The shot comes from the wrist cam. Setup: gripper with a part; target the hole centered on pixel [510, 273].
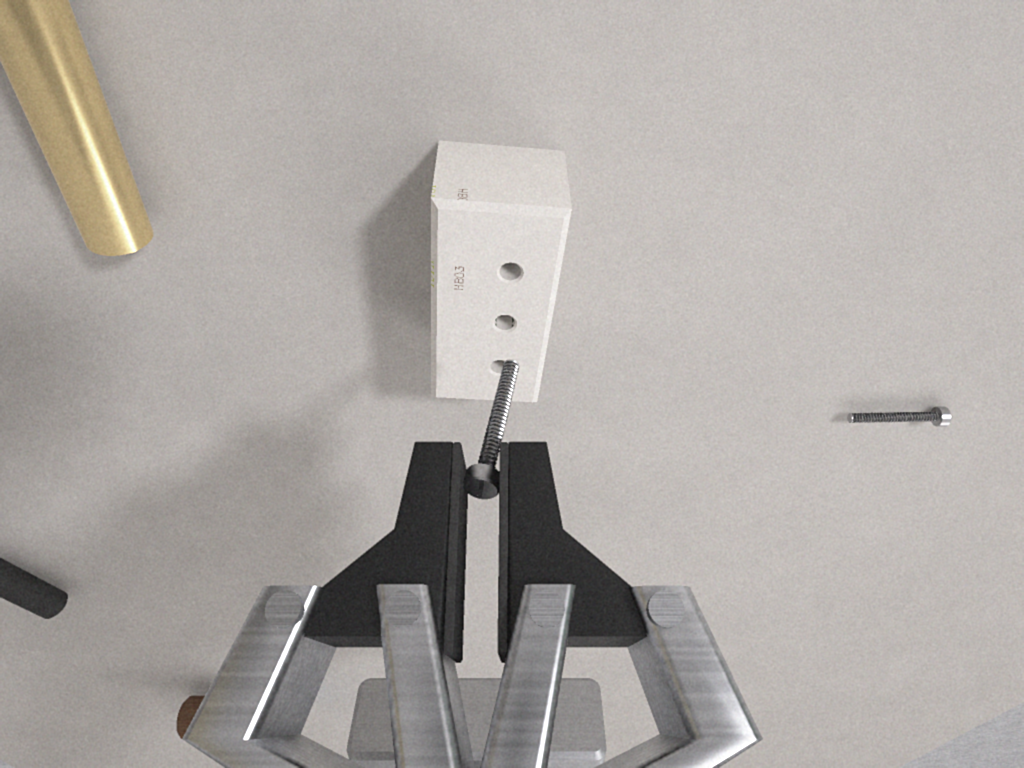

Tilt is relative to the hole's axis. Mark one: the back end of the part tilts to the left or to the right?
left
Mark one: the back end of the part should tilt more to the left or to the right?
right
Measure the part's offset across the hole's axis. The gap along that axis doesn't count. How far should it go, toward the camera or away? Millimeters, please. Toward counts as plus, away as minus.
+6.5 mm
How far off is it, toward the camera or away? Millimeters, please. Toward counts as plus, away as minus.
-6.5 mm
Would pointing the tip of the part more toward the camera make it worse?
No
